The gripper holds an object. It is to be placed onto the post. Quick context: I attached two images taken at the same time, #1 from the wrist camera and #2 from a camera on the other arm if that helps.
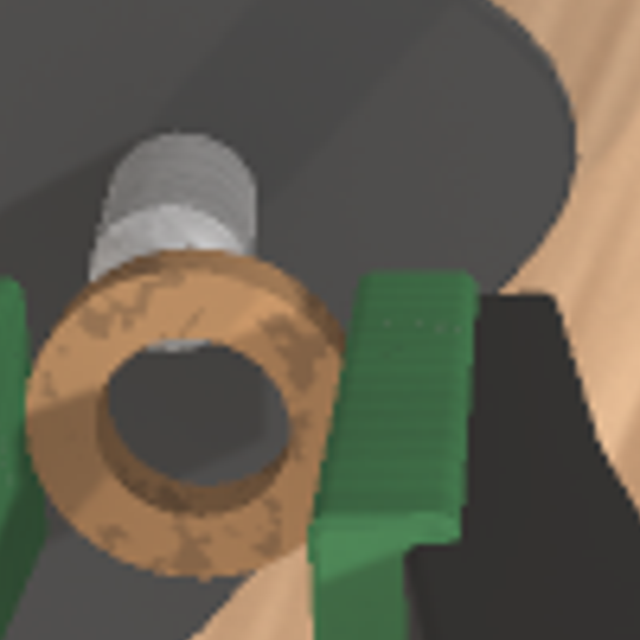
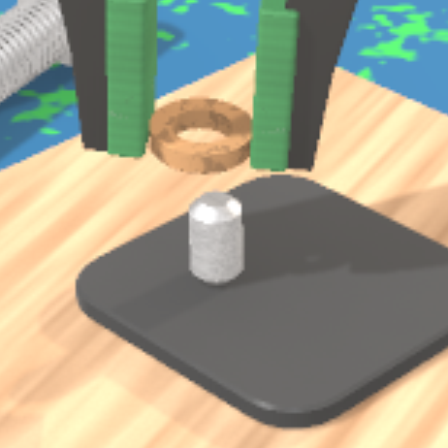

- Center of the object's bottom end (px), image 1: x=202, y=399
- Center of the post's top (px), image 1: x=167, y=292
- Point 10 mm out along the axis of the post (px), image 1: x=155, y=365
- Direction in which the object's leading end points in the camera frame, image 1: [0.01, -0.37, 0.93]
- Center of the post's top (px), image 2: x=214, y=199
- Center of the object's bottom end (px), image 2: x=201, y=145
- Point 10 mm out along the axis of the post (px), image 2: x=213, y=150
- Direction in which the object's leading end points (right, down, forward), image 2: [-0.04, 0.74, 0.67]
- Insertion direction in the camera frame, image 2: [0.02, 0.79, 0.62]
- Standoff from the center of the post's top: 9.5 mm
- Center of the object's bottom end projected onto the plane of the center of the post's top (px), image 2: x=202, y=191
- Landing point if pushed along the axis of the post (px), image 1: x=211, y=328
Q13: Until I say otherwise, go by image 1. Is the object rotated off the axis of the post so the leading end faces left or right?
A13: Right
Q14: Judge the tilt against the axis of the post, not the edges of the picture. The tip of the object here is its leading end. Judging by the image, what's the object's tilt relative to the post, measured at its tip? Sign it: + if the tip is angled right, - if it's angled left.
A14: 5°
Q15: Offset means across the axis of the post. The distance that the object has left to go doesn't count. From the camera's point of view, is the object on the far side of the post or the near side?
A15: The far side
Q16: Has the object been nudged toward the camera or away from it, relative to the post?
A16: Away from it
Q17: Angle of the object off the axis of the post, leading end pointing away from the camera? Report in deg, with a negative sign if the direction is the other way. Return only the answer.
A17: +3
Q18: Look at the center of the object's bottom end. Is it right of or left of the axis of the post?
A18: Right
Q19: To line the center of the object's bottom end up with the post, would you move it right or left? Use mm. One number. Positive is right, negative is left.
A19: -2.9
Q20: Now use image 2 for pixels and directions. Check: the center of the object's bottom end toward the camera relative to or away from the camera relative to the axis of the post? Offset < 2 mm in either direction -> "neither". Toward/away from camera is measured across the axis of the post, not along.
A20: Away
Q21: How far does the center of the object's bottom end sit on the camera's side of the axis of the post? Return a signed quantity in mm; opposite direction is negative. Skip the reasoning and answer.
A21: -2.8
